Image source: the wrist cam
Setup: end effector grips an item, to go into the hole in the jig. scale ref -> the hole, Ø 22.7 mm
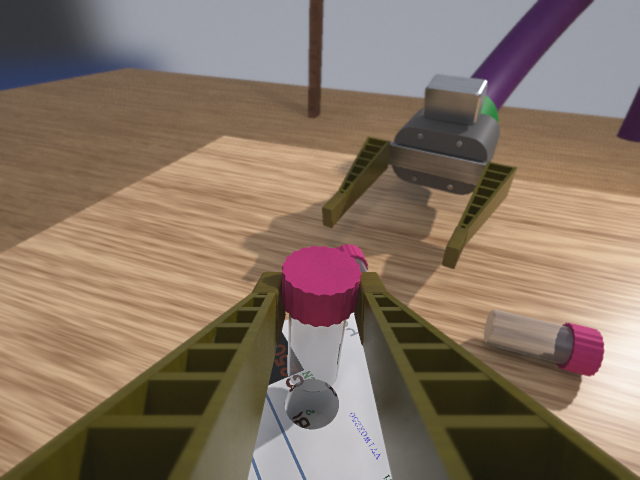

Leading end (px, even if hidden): (312, 370)
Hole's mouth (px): (311, 402)
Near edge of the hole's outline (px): (311, 429)
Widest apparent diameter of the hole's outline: 54 px
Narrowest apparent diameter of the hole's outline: 50 px
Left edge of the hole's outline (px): (284, 401)
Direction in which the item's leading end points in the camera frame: [-0.07, 0.83, 0.55]
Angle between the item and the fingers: 66.9°
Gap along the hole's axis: 11 mm
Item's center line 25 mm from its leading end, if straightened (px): (314, 328)
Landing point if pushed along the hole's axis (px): (312, 387)
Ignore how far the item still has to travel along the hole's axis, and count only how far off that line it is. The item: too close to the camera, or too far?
Too far
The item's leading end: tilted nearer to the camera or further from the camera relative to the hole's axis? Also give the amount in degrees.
0.1° further
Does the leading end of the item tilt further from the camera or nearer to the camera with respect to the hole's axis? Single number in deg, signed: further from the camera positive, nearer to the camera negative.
0.1
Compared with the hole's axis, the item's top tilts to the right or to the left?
Right
